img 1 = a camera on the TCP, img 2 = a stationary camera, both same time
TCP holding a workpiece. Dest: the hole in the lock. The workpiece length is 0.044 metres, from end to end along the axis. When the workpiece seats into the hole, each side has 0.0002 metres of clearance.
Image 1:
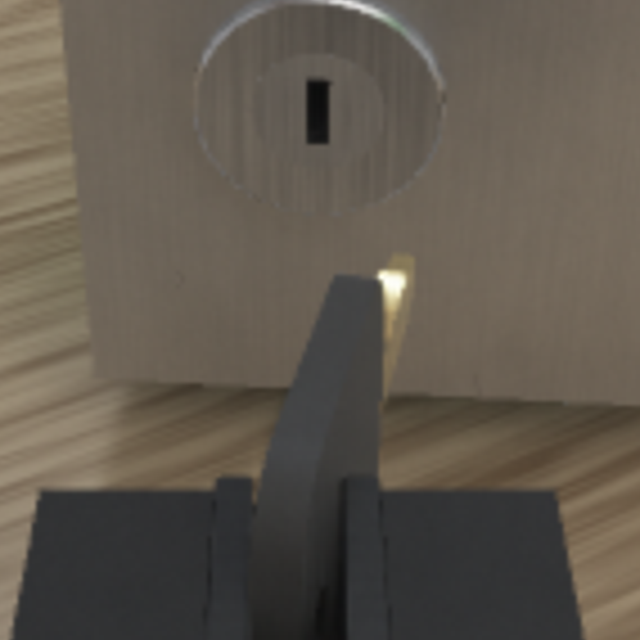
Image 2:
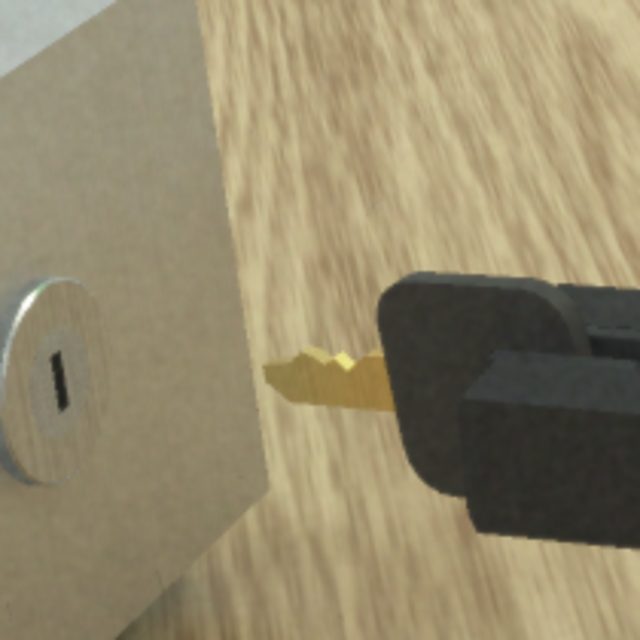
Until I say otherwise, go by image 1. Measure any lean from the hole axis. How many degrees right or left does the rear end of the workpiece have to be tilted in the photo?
9° right.

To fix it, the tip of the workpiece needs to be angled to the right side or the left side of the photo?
It needs to be angled to the left side.

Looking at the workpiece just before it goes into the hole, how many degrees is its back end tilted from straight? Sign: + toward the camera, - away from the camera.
+4°

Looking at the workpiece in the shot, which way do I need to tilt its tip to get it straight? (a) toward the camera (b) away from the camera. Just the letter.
a

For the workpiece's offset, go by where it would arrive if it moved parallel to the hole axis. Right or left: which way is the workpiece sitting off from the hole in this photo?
right

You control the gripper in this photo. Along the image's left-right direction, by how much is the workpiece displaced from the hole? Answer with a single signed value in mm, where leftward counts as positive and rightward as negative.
-8 mm
